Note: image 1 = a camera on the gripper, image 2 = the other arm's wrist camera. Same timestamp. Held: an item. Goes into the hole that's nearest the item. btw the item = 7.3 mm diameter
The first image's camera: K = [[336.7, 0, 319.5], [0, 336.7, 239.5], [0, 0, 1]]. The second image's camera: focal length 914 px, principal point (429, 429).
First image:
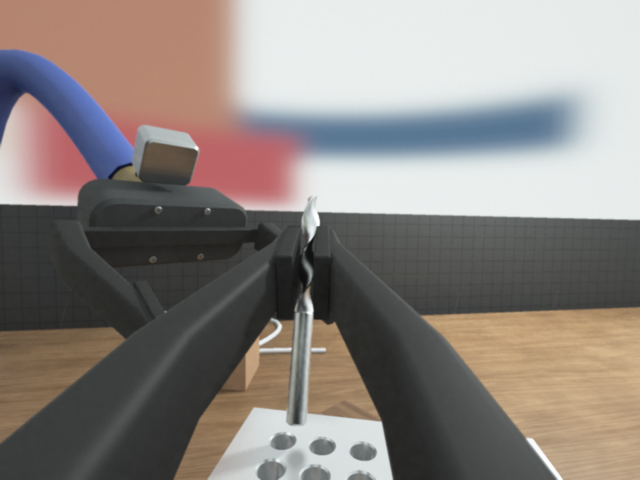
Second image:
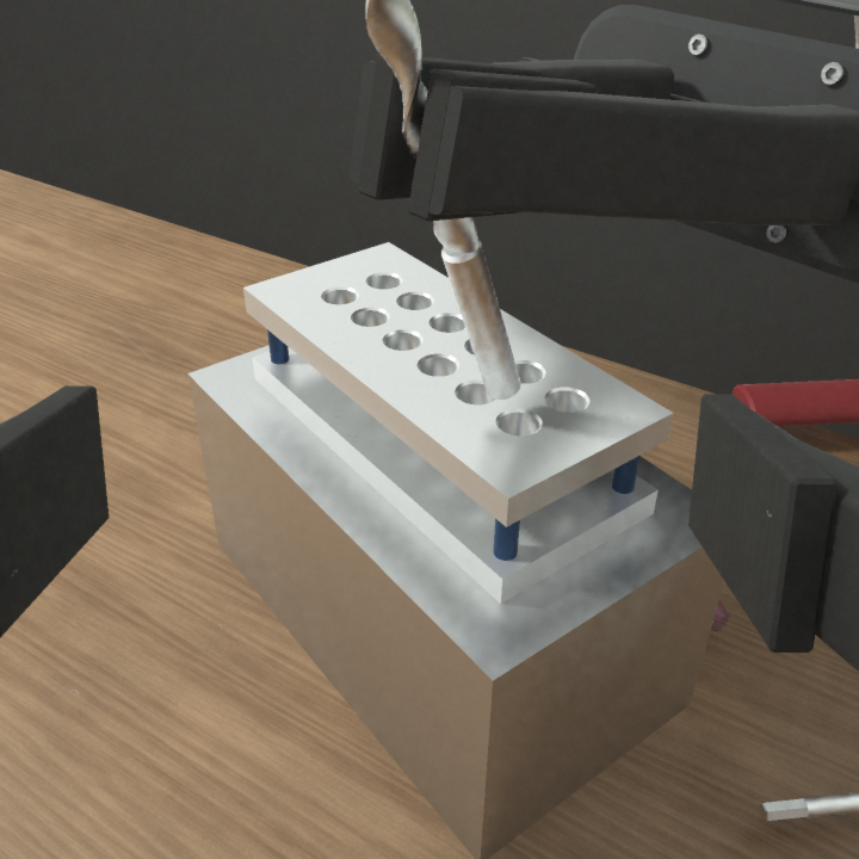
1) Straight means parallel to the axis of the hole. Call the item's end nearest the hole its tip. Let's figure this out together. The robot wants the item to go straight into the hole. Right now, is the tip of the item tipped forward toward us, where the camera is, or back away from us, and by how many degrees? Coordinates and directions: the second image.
Back away from us, 15 degrees.
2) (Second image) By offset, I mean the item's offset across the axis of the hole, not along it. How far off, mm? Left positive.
3.5 mm
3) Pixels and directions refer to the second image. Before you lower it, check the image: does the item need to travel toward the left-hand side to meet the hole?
No
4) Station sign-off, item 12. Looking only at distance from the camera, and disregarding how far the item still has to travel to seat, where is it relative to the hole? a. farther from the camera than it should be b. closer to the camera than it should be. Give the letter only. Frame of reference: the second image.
a
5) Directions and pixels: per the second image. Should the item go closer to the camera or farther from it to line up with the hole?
Closer
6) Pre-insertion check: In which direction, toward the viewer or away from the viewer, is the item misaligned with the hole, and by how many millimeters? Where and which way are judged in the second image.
Away from the viewer, 2.9 mm
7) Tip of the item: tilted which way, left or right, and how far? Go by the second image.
14° to the right
